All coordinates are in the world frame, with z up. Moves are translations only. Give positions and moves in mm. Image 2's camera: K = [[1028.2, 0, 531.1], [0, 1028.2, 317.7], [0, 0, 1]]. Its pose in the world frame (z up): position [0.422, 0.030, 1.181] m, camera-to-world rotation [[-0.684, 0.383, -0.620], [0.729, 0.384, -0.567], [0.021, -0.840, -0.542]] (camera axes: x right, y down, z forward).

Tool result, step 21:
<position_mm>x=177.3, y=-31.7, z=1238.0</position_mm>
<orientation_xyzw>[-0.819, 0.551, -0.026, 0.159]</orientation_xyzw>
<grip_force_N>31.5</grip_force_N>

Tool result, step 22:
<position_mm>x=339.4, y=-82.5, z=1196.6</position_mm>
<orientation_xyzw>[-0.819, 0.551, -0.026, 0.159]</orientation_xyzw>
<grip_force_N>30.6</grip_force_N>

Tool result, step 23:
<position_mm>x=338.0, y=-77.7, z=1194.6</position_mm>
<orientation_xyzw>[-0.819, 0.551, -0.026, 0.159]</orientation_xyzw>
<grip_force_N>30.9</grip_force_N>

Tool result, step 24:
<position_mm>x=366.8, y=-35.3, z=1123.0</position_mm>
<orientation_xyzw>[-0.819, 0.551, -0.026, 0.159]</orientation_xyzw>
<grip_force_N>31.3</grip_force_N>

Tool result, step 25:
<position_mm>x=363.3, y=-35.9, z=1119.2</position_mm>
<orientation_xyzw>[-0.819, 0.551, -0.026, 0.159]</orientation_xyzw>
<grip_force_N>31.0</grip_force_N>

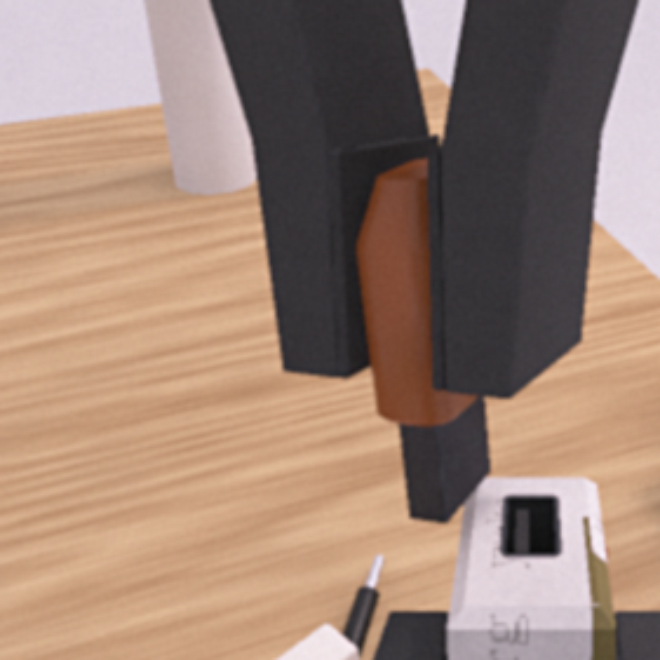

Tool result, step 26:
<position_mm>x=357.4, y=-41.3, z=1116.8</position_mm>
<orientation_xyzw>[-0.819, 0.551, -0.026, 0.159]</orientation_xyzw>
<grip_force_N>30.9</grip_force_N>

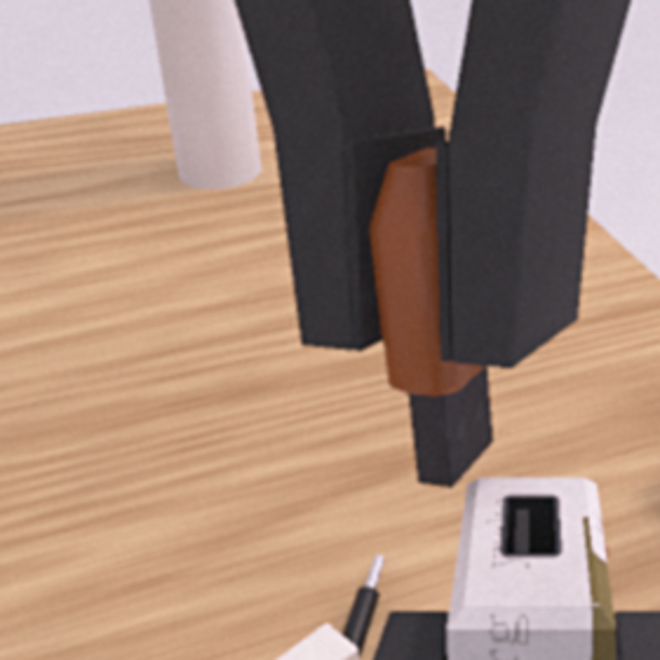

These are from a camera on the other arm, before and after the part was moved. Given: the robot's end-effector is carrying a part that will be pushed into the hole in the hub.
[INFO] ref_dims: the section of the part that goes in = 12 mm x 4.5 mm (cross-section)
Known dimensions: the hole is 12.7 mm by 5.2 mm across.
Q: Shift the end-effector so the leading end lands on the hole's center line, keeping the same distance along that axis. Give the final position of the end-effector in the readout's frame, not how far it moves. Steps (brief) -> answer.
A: Now at x=357.4, y=-41.3, z=1116.8
Move by x=2.9, y=14.4, z=3.7
x: 357.4 + 2.9 = 360.3
y: -41.3 + 14.4 = -26.9
z: 1116.8 + 3.7 = 1120.5
Answer: x=360.3, y=-26.9, z=1120.5
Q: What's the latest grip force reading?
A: 30.9 N
